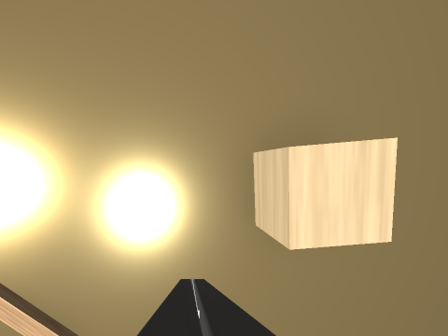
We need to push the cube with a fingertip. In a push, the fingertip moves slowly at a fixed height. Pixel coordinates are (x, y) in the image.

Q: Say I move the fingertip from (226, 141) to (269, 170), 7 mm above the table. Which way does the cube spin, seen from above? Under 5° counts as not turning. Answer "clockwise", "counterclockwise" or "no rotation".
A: clockwise
